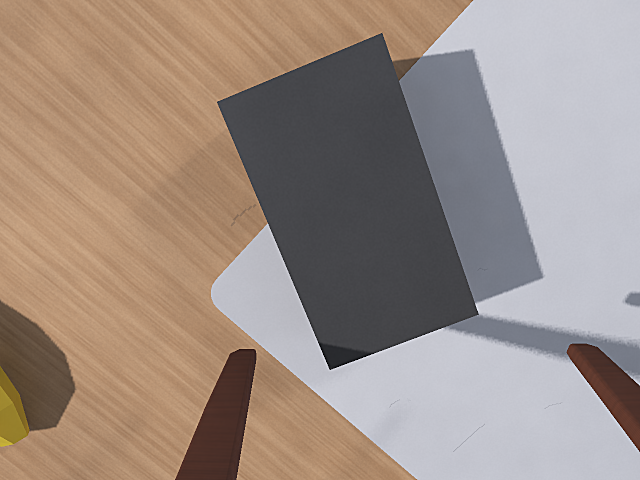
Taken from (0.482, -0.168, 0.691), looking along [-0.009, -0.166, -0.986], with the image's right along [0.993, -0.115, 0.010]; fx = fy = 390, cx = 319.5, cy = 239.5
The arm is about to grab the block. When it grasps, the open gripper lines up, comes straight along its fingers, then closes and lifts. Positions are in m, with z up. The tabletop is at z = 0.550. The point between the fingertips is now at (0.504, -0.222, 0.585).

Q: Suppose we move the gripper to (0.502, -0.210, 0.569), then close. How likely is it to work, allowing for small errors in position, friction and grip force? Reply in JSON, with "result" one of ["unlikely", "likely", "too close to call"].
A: {"result": "likely"}

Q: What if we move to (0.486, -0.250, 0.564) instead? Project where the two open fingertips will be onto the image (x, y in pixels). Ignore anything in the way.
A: (226, 407) and (479, 403)

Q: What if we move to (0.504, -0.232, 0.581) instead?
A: (263, 378) and (558, 373)

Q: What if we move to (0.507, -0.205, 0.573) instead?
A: (263, 285) and (551, 281)

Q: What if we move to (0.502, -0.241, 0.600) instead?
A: (250, 449) and (596, 442)

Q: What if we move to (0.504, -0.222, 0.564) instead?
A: (265, 325) and (528, 321)
